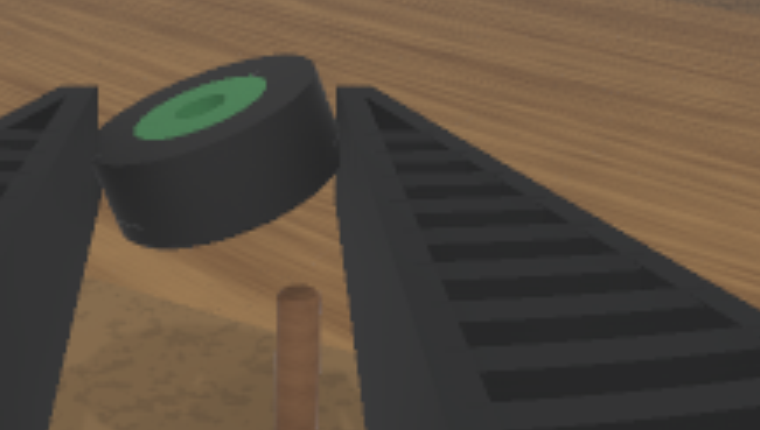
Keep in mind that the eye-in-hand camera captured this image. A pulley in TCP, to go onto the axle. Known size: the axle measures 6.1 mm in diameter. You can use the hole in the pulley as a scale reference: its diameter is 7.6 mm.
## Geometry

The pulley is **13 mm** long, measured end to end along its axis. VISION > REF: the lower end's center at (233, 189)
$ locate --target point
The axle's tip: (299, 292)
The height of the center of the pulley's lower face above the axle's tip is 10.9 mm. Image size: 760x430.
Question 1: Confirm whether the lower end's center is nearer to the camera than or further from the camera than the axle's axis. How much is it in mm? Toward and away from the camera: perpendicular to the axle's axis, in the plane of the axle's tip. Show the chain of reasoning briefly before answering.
Lower end at (233, 189), axle at (299, 292)
Gap along the axis ≈ 10.9 mm
Pushed straight on, it lands at (233, 258)
Its miss has a component of 33.5 px further from the camera
Scale that way ≈ 3.25 px/mm
Offset = 33.5 / 3.25 = 10.3 mm
So: Further, 10.3 mm

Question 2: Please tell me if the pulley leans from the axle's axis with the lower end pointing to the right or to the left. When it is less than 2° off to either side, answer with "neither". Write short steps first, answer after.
Lower end at (233, 189)
10 mm back along its center line: (208, 127)
If it were straight, that would be at (233, 123)
The difference has a component of 25.1 px to the left
At about 7.28 px/mm, that's 25.1 / 7.28 = 3.4 mm
Its top leans asin(3.4 / 10) = 20° that way, so its lower end points to the right
So: Right

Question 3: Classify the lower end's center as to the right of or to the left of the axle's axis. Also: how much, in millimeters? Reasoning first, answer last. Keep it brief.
Lower end at (233, 189), axle at (299, 292)
Gap along the axis ≈ 10.9 mm
Pushed straight on, it lands at (233, 258)
Its miss has a component of 65.7 px to the left
Scale that way ≈ 7.21 px/mm
Offset = 65.7 / 7.21 = 9.1 mm
So: Left, 9.1 mm
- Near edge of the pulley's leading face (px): (229, 241)
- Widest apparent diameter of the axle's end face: 36 px
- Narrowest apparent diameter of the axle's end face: 17 px
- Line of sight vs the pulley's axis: 69°
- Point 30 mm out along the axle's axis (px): (302, 83)
